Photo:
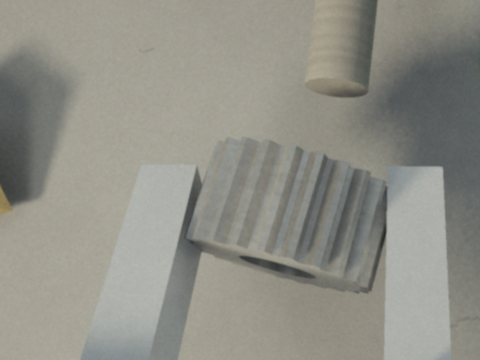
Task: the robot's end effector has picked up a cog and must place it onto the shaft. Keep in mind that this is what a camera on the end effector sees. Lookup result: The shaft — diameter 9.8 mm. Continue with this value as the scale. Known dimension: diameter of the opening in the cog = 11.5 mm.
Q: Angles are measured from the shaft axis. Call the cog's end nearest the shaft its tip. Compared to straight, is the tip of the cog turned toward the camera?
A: No
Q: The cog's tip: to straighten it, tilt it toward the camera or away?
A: Toward, by 3°.
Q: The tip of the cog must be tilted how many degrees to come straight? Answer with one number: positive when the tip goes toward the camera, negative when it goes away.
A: +3°
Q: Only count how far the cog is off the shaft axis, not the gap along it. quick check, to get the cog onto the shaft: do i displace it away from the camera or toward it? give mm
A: away from the camera, 0.9 mm
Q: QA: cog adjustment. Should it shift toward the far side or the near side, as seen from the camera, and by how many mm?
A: Far side, 0.9 mm
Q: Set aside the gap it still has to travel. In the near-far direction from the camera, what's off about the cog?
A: It's too near the camera.
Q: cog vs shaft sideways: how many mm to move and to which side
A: 3.0 mm, right
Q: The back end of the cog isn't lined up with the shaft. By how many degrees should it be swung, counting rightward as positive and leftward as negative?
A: +10°
